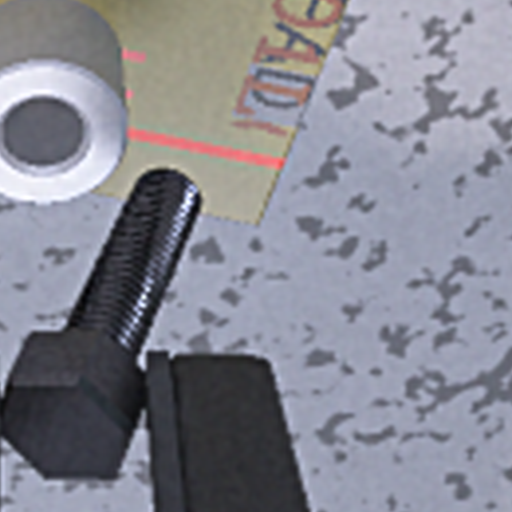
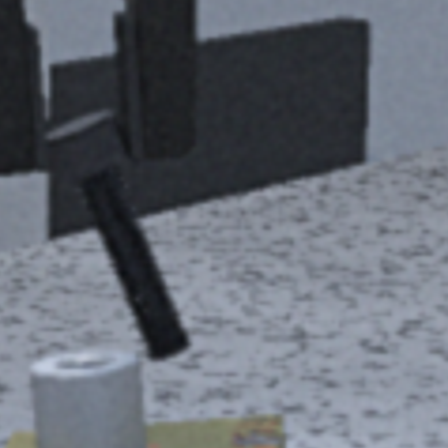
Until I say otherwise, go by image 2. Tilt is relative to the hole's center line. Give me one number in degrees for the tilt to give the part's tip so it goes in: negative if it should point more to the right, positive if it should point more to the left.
+17°
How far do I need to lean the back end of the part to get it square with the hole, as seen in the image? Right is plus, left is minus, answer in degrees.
17°
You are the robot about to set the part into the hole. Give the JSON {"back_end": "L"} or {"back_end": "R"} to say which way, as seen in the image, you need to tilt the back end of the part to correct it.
{"back_end": "R"}
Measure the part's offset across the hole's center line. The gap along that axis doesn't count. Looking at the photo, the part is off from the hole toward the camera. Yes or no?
Yes
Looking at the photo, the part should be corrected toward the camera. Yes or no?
No
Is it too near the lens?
Yes
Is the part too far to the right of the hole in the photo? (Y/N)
Y
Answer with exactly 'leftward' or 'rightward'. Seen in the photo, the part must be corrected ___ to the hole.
leftward
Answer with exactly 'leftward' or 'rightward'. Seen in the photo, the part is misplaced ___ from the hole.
rightward
